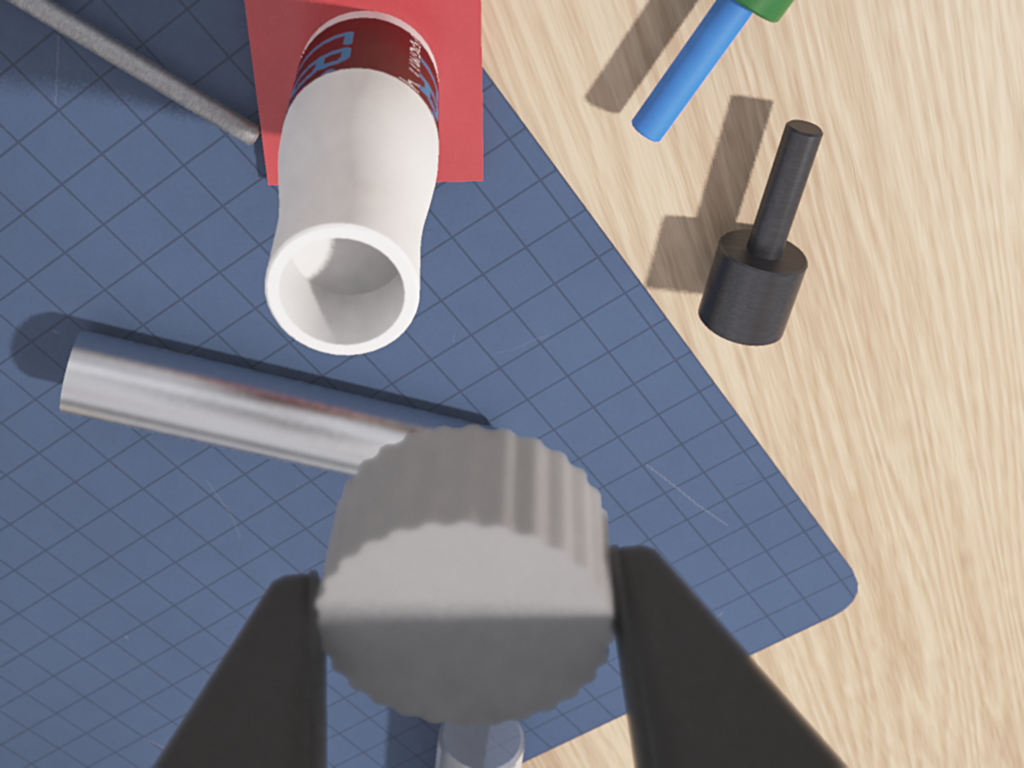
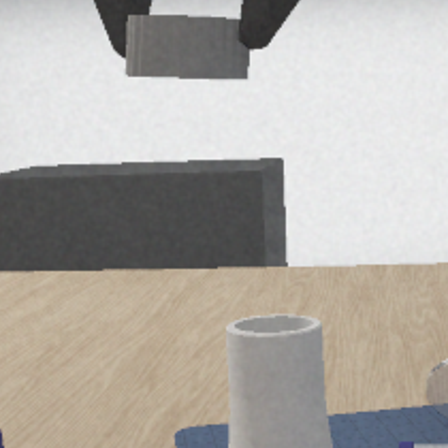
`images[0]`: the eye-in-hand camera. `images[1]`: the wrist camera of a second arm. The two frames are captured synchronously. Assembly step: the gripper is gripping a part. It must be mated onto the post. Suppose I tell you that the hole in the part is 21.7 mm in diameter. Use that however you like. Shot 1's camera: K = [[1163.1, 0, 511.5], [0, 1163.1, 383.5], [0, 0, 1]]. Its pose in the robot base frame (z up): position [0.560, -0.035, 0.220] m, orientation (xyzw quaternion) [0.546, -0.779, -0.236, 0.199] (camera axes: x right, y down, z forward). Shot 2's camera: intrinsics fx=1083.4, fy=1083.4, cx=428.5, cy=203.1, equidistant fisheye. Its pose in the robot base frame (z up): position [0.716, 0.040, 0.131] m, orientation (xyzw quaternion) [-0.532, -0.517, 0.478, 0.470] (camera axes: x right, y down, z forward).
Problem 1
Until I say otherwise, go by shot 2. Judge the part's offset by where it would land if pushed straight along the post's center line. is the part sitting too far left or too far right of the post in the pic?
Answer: too far left
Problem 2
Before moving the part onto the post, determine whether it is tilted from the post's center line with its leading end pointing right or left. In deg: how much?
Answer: 4° left
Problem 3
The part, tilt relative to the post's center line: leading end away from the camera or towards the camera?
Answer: away
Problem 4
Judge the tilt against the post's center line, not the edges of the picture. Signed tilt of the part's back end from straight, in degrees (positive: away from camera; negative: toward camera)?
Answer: -2°
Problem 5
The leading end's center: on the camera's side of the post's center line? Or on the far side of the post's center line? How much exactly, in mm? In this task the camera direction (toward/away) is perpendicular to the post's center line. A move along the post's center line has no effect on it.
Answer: 3.9 mm to the far side
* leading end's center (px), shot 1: (471, 531)
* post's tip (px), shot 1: (342, 293)
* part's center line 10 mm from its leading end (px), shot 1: (466, 607)
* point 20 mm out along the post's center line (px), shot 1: (331, 377)
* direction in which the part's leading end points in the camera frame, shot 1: [0.02, -0.59, 0.81]
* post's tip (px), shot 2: (273, 324)
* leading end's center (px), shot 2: (186, 78)
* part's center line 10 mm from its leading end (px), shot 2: (188, 31)
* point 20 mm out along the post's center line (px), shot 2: (269, 233)
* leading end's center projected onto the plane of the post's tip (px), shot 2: (197, 324)
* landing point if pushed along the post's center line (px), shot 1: (461, 259)
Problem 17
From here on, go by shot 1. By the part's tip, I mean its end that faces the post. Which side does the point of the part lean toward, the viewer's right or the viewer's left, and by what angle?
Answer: The viewer's right, 4°
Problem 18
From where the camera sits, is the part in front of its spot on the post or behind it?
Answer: in front
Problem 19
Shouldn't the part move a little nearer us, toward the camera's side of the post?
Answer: No
